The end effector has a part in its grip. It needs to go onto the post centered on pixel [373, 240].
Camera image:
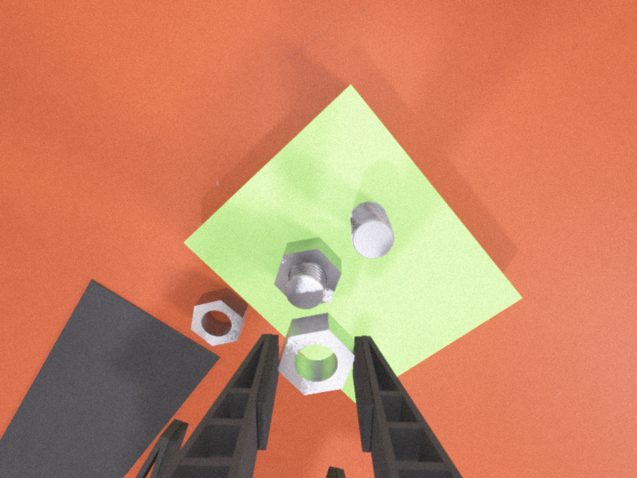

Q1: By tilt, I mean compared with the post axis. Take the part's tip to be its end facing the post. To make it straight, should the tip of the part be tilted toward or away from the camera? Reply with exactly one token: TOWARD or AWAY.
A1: TOWARD
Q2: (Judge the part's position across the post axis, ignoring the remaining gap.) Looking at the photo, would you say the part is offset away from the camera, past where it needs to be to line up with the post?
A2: Yes
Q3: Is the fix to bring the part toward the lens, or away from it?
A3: Toward the lens, 32.6 mm.
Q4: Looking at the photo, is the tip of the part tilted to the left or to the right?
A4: To the left.
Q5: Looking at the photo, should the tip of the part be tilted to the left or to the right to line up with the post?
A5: To the right.
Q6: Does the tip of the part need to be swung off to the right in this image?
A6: Yes.
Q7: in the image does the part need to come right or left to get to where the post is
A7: right
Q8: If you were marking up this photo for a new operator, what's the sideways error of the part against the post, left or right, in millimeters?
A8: Left, 16.9 mm
